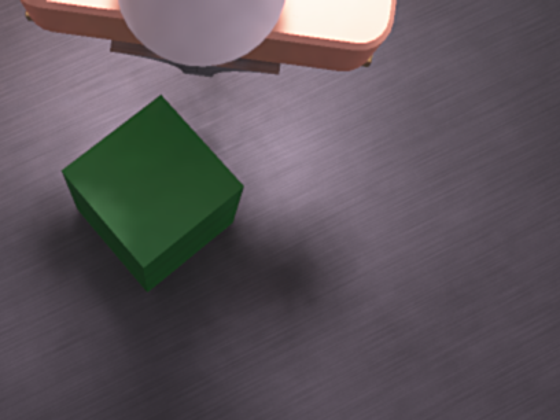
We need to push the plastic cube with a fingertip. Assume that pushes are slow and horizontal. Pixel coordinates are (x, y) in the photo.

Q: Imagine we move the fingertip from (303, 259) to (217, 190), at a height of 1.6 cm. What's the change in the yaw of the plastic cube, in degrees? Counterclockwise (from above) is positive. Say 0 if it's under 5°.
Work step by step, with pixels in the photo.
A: In the photo, it goes mostly left.
The center of mass is at (153, 198). Projected to the push's height, it's at (154, 205).
The push's line passes above the center of mass.
Pushing left, above the center of mass, turns it counterclockwise.
Answer: 25
